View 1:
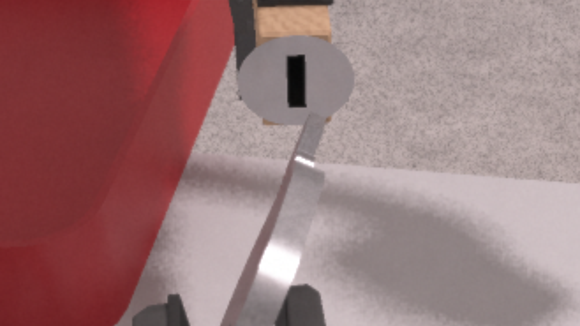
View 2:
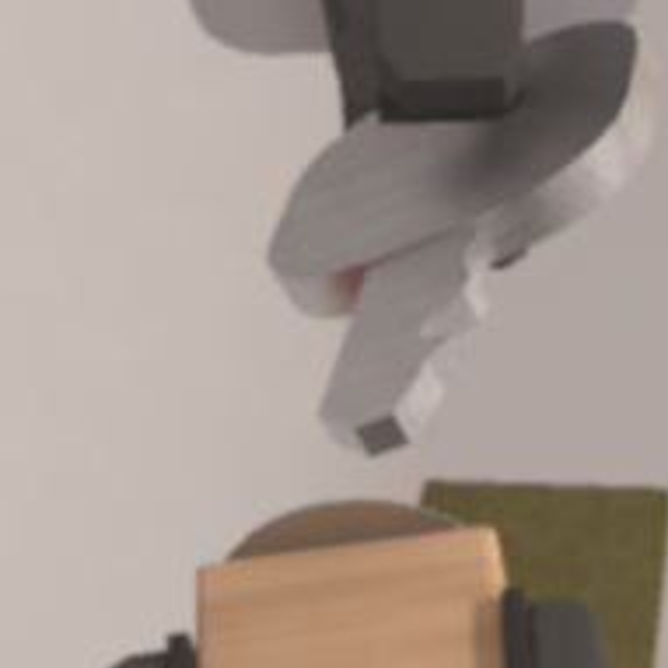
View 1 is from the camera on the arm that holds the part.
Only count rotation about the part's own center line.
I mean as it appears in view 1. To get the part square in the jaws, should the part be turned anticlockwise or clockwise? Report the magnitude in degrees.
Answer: anticlockwise, 28.7°
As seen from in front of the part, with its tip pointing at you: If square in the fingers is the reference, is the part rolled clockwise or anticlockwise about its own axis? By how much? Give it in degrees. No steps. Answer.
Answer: anticlockwise, 28.7°
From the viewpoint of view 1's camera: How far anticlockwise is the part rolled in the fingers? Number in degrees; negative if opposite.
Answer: -28.7
